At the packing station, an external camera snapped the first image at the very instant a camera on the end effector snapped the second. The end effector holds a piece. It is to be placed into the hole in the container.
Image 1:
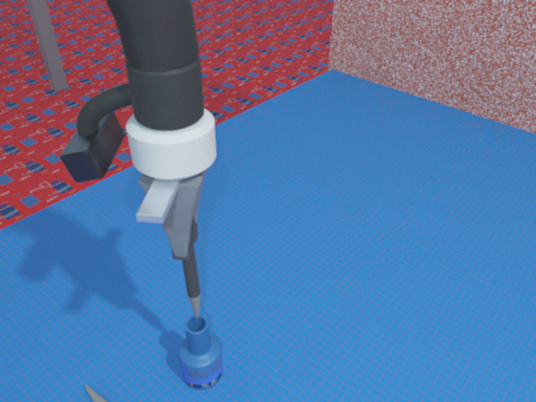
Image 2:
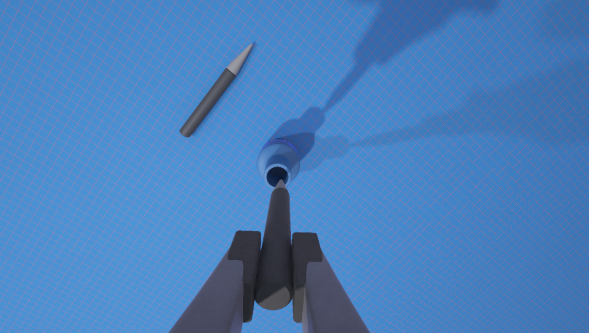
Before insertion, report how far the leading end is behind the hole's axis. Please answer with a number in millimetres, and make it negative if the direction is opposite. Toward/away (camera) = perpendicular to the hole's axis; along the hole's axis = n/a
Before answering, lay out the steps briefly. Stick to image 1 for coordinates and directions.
Image 1: leading end at (197, 316), hole at (196, 324)
Image 2: leading end at (281, 180), hole at (277, 177)
Let g be the gap along the axis, d the offset away from image 1's camera, and s the offset to the right in image 1
s ≈ 1.6 mm
In image 1 it looks 6.2 mm out along the axis: 0.63 g + 0.78 d = 6.2
In image 2 it looks 3.0 mm across the axis (right is positive): 0.94 d + 0.34 s = 3.0
Solving: g = 6.6 mm, d = 2.6 mm
So: 2.6
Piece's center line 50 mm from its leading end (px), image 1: (191, 279)
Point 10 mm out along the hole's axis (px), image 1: (195, 317)
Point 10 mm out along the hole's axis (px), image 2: (277, 181)
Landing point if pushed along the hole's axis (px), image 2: (281, 178)
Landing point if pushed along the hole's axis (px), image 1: (198, 321)
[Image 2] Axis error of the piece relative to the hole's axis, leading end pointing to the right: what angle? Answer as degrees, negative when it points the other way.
1
